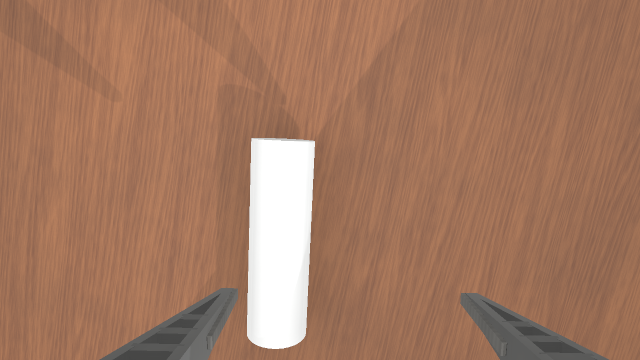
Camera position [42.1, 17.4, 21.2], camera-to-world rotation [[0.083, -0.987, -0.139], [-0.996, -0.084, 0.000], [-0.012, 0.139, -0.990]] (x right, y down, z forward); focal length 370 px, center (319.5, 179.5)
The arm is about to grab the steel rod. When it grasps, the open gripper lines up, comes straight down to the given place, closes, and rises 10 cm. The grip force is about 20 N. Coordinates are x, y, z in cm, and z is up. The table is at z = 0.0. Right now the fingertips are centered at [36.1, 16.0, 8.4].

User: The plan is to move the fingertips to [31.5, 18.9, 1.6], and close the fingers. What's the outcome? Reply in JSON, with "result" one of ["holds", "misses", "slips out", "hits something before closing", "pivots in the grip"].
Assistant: {"result": "pivots in the grip"}

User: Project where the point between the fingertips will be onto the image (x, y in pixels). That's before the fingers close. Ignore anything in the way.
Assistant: [283, 314]

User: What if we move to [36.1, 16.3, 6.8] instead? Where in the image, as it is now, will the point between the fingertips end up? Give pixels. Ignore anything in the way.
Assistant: [338, 277]

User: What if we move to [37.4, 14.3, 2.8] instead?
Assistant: [377, 225]

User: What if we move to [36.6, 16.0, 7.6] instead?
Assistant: [348, 274]

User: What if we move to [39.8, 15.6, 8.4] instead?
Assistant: [371, 199]
